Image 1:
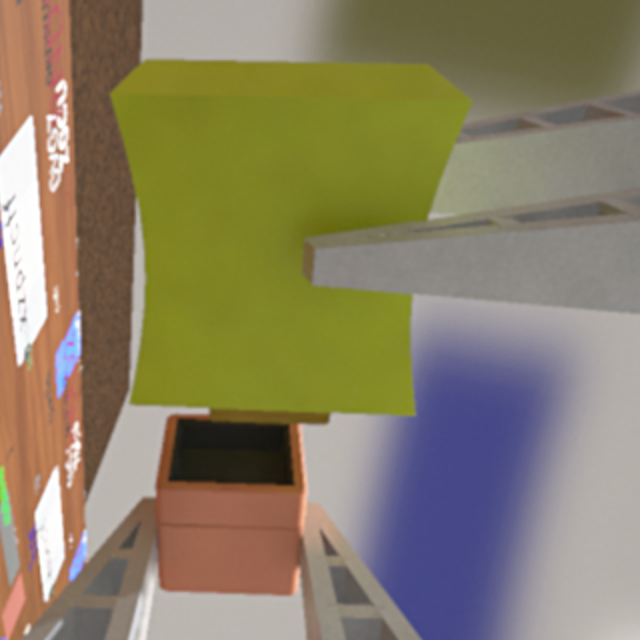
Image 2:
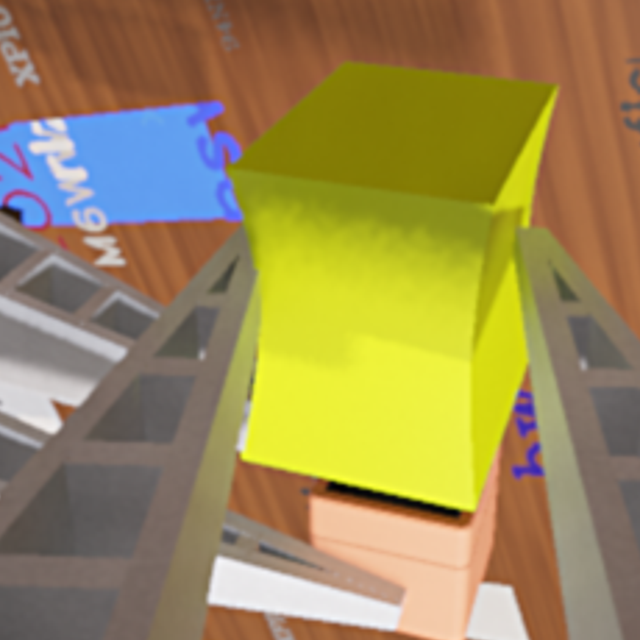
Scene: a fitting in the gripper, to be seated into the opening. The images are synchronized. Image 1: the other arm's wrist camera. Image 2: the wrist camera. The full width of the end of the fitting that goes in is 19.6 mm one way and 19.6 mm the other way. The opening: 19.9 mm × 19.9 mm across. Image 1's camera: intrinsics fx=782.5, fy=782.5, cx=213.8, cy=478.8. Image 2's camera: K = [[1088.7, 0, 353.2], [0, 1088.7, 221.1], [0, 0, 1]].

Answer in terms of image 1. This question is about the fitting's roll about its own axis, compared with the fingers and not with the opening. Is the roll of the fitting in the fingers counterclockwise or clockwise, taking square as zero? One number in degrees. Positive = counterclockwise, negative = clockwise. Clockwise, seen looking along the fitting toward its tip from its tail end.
-16
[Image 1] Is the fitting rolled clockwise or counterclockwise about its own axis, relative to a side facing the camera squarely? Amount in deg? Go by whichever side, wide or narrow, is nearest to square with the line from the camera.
Counterclockwise, 1°
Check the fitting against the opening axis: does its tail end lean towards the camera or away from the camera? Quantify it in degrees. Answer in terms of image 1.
0°
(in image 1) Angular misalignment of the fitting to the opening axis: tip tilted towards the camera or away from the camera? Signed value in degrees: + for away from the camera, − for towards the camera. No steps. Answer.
0
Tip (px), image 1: (269, 395)
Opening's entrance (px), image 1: (232, 449)
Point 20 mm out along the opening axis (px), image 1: (235, 349)
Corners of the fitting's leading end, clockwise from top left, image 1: (218, 369), (320, 373), (326, 425), (212, 420)
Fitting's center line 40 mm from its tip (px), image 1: (283, 151)
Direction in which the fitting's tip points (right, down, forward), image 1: [-0.01, 0.82, 0.57]
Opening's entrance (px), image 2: (408, 461)
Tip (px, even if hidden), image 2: (400, 427)
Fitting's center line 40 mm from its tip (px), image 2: (406, 188)
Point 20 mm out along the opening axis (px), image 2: (411, 358)
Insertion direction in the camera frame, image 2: [0.00, 0.89, 0.45]
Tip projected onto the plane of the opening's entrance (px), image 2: (398, 485)
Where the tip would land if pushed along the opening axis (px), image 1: (265, 450)
